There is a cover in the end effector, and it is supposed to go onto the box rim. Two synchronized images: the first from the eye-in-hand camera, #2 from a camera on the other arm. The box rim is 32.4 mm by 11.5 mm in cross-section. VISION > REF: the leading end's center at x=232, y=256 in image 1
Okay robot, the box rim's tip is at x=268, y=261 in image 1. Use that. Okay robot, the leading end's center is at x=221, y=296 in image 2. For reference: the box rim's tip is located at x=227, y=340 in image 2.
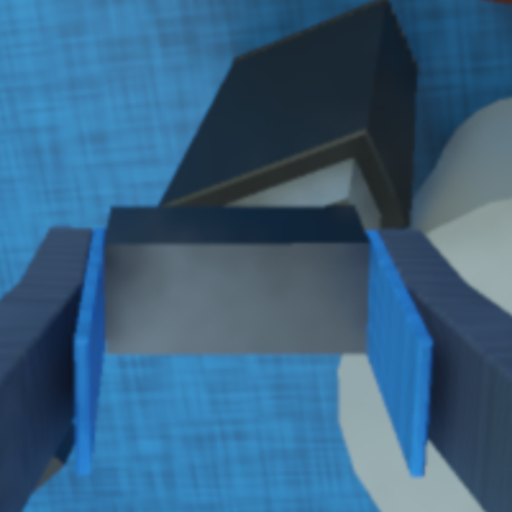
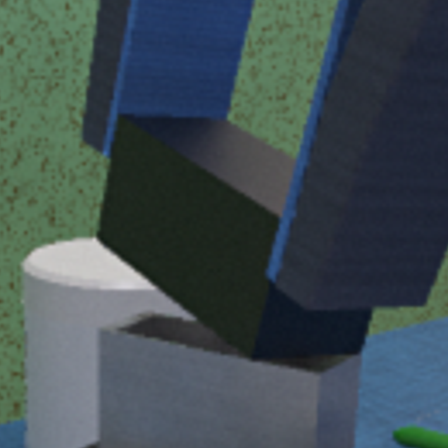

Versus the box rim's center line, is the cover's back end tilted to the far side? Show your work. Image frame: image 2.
If it were straight, the cover would be seen about 76° from end-on
It's seen about 70° from end-on
Its back end leans 76 - 70 = 6° to the near side, so its leading end points to the far side
Answer: No
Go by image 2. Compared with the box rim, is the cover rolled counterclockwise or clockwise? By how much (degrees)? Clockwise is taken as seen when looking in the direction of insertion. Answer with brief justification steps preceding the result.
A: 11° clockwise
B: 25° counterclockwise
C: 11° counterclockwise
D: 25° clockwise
Across its leading end, its midline runs from x=167, y=298 to x=274, y=293
Matched to the box rim, that would run from x=186, y=309 to x=254, y=283
So it's rolled about 25° clockwise
Answer: D
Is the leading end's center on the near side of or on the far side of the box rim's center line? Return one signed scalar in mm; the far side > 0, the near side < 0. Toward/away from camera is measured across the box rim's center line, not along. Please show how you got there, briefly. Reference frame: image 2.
Image 2: leading end at x=221, y=296, box rim at x=227, y=340
Image 1: leading end at x=232, y=256, box rim at x=268, y=261
Let g be the gap along the axis, d the offset away from image 2's camera, and s the offset to the right in image 2
s ≈ -0.9 mm
In image 2 it looks 5.7 mm out along the axis: 0.96 g + 0.27 d = 5.7
In image 1 it looks -5.7 mm across the axis (right is positive): -0.93 d + 0.36 s = -5.7
Solving: g = 4.3 mm, d = 5.8 mm
Answer: 5.8
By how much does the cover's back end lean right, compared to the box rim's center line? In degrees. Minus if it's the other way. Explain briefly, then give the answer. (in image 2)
Leading end at x=221, y=296
10 mm back along its center line: x=238, y=221
If it were straight, that would be at x=225, y=218
The difference has a component of 13.9 px right
At about 7.91 px/mm, that's 13.9 / 7.91 = 1.8 mm
Its back end leans asin(1.8 / 10) = 10° that way, so its leading end points left
Answer: 10
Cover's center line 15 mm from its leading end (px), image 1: x=235, y=293
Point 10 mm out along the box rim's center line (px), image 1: x=260, y=290
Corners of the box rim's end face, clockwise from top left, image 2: x=97, y=329, x=146, y=311, x=362, y=352, x=319, y=374
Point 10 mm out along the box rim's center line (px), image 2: x=230, y=262
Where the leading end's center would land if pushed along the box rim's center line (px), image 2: x=220, y=328
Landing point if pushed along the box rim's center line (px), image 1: x=236, y=245
